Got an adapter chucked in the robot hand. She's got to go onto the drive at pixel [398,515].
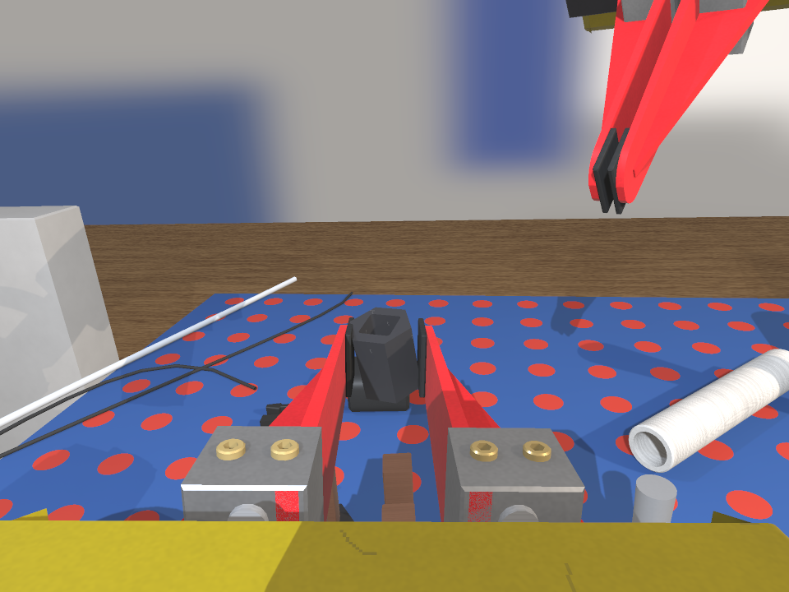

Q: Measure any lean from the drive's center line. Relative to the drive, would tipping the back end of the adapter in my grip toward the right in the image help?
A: Yes
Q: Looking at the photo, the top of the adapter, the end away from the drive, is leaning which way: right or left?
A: left
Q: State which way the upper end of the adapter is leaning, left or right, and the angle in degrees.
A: Left, 6.3 degrees
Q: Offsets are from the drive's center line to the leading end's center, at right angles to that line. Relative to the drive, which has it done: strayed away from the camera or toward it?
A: away
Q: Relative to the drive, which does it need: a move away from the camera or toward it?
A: toward
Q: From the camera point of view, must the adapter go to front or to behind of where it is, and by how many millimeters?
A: To front, 28 mm
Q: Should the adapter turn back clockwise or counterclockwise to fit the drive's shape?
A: counterclockwise
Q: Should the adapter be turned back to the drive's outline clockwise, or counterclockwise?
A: counterclockwise
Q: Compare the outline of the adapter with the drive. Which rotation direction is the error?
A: Clockwise
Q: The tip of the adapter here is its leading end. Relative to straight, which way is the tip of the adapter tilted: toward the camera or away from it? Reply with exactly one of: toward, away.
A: away
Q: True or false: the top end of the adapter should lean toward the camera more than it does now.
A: False
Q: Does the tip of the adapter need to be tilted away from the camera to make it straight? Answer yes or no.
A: no
